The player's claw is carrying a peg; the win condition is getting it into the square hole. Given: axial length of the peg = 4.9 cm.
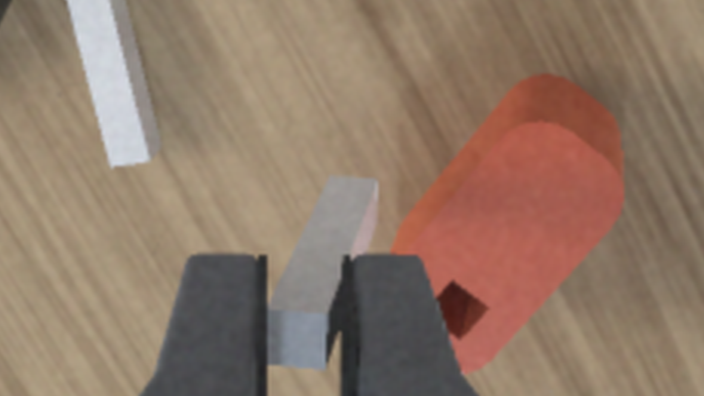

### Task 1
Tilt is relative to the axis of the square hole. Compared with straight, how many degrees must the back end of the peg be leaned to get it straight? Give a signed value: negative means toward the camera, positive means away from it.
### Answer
+2°
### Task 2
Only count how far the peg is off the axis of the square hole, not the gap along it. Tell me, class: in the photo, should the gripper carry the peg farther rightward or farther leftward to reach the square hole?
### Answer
It should carry it farther rightward.
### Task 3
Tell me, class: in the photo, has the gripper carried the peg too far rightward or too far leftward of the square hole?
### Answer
It has carried it too far leftward.
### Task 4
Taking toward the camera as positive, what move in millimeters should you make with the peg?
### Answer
-12.7 mm
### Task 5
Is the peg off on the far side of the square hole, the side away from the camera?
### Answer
No
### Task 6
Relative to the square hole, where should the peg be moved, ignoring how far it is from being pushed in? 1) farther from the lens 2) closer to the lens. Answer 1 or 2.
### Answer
1
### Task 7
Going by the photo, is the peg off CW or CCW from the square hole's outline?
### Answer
It's off 34° CCW.
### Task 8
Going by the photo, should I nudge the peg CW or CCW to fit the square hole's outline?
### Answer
Nudge it 34° CW.
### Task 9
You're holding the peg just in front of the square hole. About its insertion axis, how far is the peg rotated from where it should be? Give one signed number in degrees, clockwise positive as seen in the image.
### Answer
-34°
